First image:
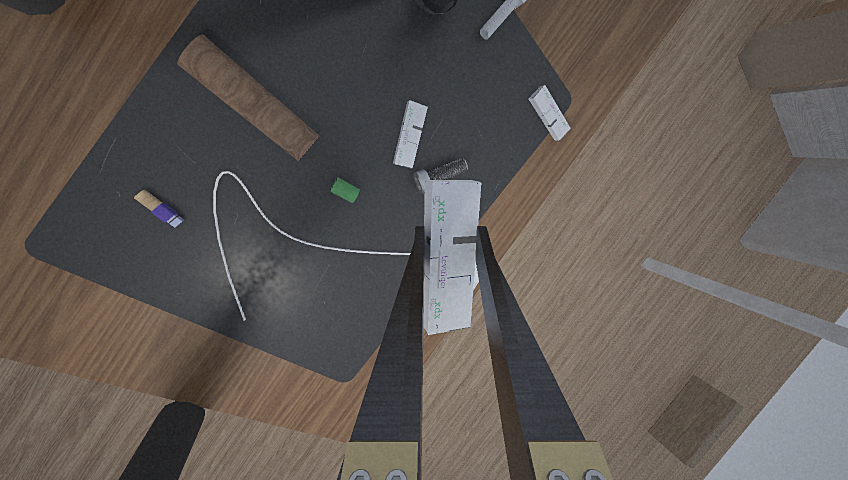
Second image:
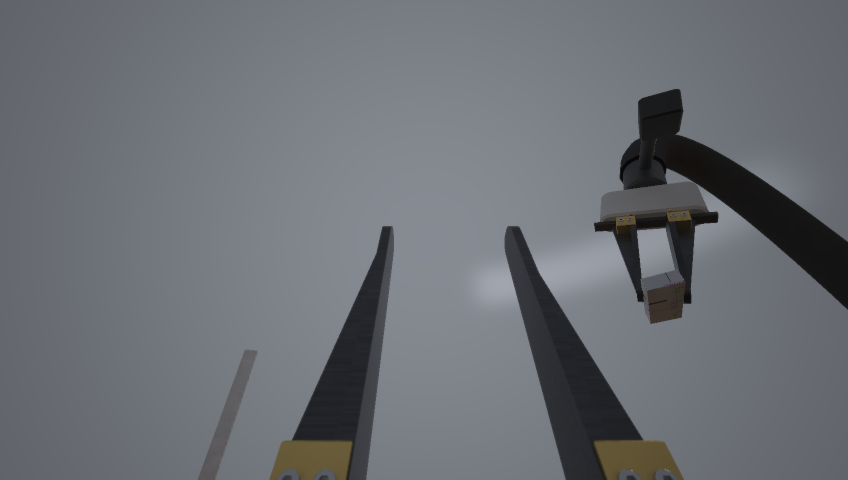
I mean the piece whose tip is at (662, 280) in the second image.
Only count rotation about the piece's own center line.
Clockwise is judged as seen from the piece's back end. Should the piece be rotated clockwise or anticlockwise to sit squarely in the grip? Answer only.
Anticlockwise
